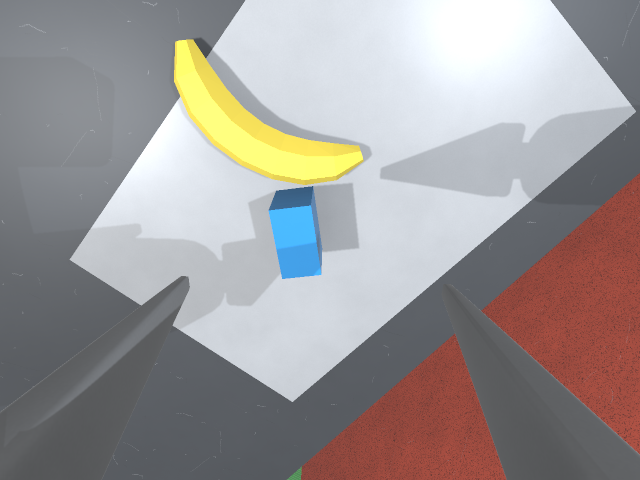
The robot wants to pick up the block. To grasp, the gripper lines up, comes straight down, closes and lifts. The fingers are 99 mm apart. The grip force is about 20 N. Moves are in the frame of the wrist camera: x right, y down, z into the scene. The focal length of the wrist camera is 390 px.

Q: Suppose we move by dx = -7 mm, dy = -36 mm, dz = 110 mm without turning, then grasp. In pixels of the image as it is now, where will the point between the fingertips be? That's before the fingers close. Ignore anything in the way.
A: (306, 212)

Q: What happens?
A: It's held firmly, and lifts cleanly.

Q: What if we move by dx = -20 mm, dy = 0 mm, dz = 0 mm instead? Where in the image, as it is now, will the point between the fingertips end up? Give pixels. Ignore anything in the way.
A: (263, 285)

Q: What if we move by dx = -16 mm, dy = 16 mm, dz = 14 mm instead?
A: (279, 320)

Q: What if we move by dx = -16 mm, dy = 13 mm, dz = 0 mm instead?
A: (274, 319)

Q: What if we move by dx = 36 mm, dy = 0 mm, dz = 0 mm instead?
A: (407, 285)

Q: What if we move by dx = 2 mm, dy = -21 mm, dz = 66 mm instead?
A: (320, 234)

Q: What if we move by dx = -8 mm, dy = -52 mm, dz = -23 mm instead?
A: (288, 137)

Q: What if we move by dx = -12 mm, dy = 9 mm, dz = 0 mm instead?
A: (285, 309)

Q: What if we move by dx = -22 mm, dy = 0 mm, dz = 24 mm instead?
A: (267, 279)
